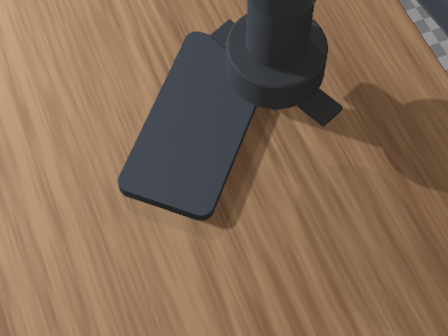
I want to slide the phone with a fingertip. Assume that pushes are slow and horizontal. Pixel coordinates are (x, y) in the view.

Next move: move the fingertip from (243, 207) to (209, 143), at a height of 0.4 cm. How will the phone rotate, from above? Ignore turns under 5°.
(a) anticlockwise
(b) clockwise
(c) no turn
b
